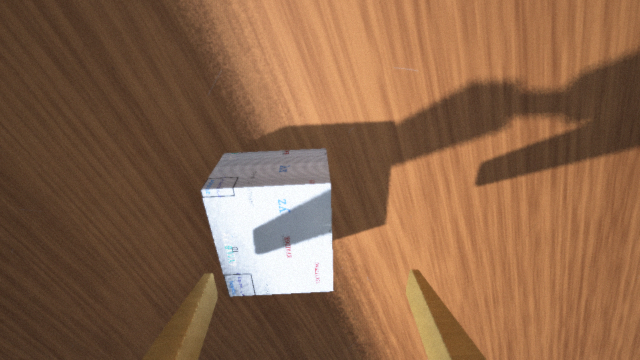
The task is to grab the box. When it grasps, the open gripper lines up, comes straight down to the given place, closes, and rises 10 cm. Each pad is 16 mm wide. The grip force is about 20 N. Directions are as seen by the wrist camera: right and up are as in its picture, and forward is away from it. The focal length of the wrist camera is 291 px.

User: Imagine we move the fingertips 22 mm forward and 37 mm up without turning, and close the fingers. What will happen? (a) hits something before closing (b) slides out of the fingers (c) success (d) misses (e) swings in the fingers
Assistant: a
